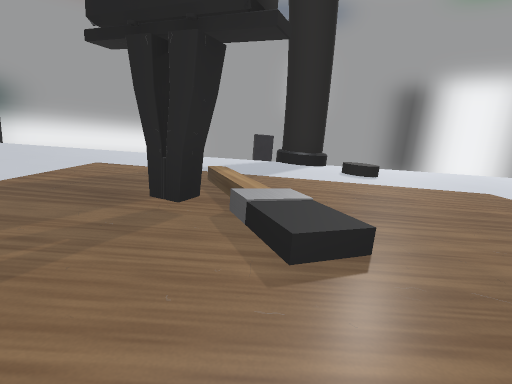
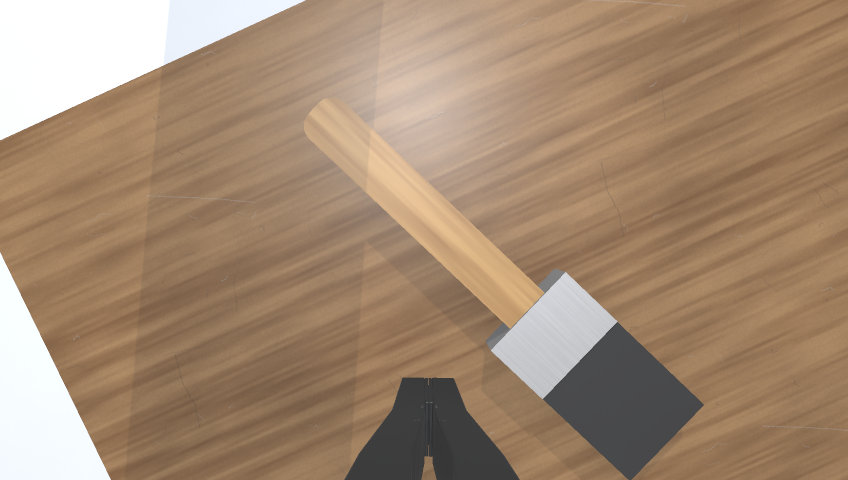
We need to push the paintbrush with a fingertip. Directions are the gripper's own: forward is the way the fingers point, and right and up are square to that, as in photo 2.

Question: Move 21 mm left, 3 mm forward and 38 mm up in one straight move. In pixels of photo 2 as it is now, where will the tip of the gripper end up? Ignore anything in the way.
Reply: (372, 297)

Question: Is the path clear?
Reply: Yes

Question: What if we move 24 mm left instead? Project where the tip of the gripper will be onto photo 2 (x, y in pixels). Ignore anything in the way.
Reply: (363, 400)
